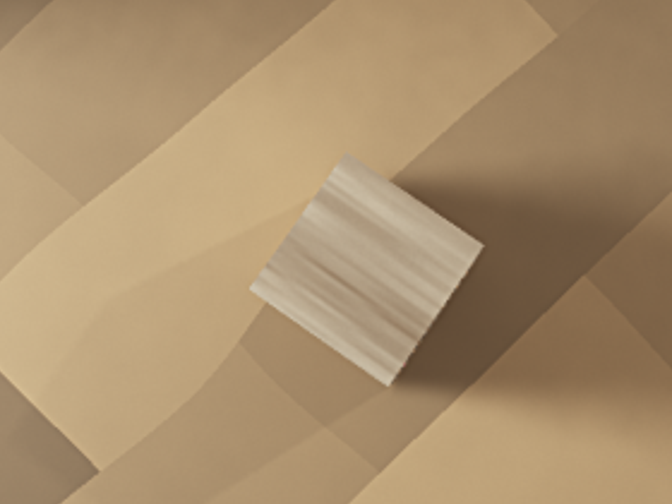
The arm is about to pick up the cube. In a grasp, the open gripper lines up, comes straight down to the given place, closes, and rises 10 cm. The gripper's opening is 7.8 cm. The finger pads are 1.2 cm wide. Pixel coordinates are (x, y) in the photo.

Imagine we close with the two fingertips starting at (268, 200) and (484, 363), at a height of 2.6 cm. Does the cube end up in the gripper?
Yes
